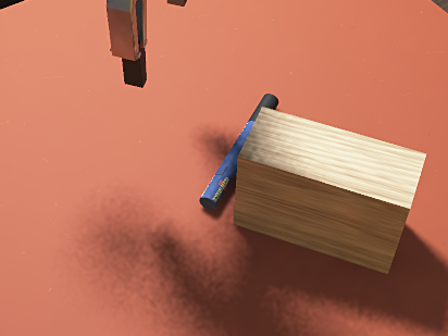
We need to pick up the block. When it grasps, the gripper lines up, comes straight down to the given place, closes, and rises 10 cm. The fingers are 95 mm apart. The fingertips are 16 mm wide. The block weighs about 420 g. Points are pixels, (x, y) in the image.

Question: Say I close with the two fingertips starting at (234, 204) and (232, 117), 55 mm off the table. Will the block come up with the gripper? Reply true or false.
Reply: false
